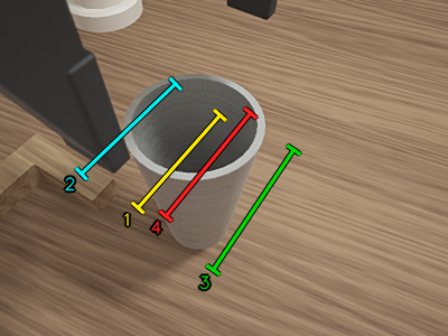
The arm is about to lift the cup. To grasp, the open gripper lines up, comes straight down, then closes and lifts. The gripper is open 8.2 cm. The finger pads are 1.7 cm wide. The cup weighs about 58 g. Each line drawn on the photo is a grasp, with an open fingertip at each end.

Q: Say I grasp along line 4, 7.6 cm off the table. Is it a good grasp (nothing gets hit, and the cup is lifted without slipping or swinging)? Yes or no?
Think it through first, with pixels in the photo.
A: Open fingertips: [165, 216] and [250, 113]
Way in: clear.
The fingers overlap it by 2.9 cm from their tips.
Width at the pads: 6.2 cm
Once gripped, the pads press on it head-on.
Weight: about 58 g
Center of mass: [197, 184], 0.7 cm horizontally from the middle of where it's gripped
The pads can hold that.
Answer: Yes
